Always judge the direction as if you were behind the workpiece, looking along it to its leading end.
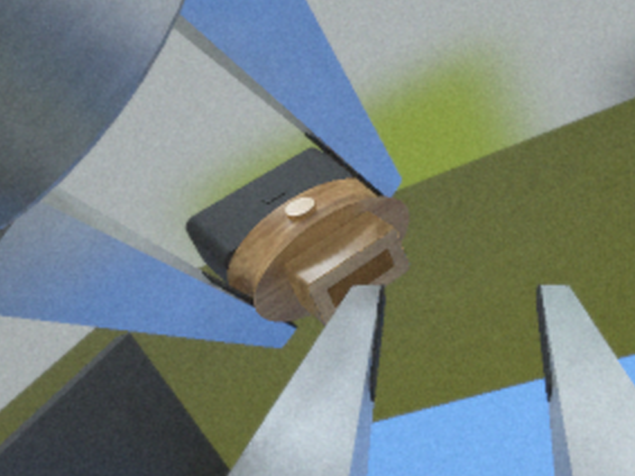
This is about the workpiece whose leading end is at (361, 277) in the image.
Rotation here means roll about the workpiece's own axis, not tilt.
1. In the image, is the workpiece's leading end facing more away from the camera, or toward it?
toward

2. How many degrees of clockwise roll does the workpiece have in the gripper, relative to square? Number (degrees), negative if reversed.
-26

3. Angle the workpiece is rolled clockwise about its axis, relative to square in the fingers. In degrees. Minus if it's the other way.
-26
